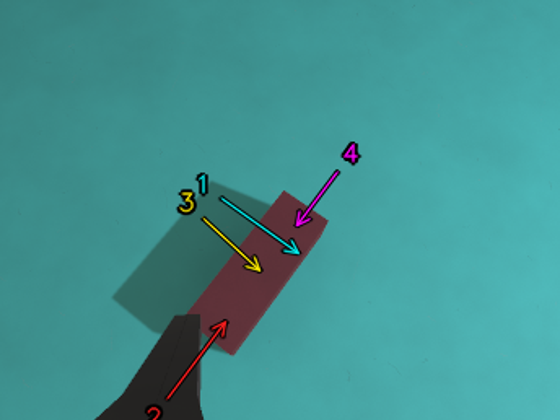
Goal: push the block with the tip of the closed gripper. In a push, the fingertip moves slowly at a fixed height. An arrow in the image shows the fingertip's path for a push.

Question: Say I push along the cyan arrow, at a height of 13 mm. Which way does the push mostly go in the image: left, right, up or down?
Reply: right

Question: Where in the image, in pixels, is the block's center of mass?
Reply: (258, 273)

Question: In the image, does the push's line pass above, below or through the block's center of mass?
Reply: Above it

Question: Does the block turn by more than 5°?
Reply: Yes.
